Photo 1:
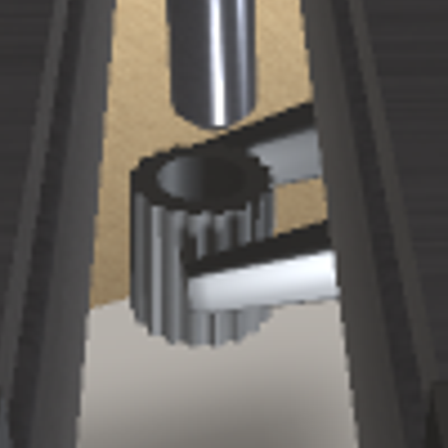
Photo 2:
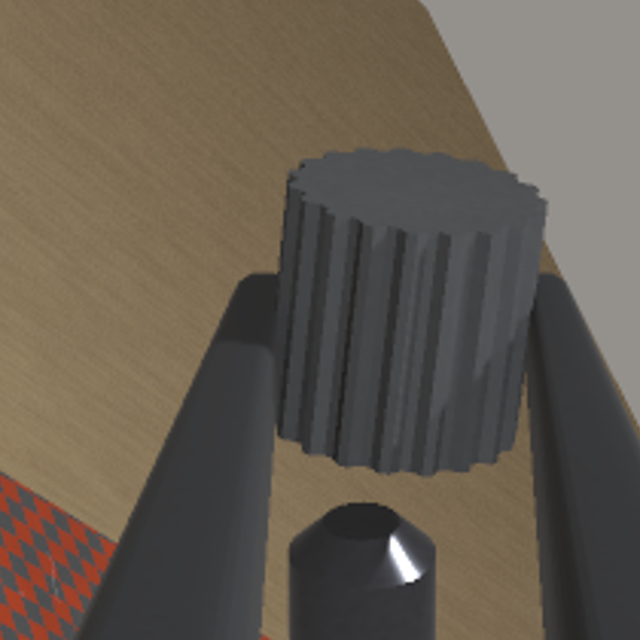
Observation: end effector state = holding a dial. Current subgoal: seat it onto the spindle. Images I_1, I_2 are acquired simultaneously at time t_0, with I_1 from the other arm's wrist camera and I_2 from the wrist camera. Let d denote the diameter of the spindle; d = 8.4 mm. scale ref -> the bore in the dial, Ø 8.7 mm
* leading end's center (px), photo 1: (202, 177)
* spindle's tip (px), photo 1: (214, 118)
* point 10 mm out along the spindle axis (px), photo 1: (217, 204)
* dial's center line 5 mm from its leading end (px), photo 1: (201, 223)
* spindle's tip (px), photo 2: (361, 521)
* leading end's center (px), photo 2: (390, 422)
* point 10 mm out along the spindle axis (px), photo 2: (361, 360)
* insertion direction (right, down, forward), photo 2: [-0.01, 0.90, 0.43]
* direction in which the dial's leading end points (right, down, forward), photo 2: [-0.11, 0.92, 0.37]
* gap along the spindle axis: 0.0053 m
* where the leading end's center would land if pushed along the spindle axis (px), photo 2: (390, 504)
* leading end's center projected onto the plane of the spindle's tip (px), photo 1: (200, 130)
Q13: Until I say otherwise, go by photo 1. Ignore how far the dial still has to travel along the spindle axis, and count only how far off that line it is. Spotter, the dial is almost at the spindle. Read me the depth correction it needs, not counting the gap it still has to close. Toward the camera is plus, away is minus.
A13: -2.0 mm
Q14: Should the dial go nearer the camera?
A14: No
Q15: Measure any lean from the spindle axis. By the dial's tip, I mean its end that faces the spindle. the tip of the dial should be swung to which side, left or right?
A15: left
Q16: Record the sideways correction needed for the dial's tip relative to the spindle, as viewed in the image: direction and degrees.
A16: Left, 2°
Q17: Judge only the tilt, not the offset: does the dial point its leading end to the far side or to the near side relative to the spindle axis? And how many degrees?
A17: far side, 7 degrees
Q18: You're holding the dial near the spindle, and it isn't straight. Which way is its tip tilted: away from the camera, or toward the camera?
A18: away
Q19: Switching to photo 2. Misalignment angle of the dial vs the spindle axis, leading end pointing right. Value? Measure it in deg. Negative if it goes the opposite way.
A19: -6
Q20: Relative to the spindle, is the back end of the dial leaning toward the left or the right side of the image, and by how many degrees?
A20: Toward the right side, 6 degrees
